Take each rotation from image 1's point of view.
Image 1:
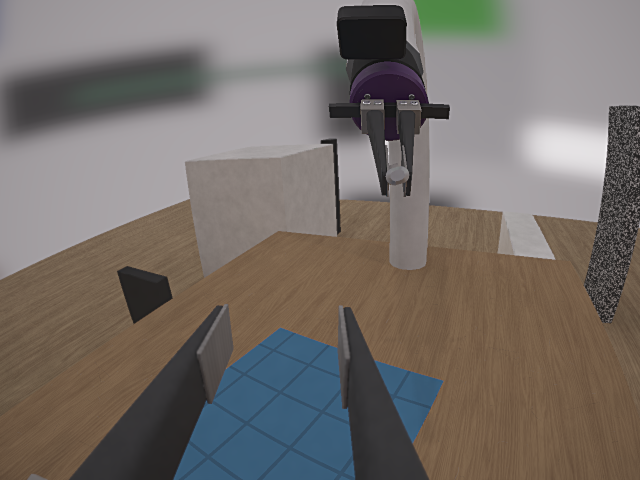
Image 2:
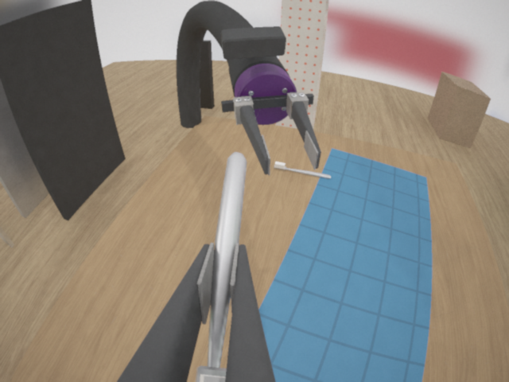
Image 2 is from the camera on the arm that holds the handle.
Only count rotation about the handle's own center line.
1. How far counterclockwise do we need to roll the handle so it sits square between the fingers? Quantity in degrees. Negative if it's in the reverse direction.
-18
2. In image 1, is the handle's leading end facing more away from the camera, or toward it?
Toward
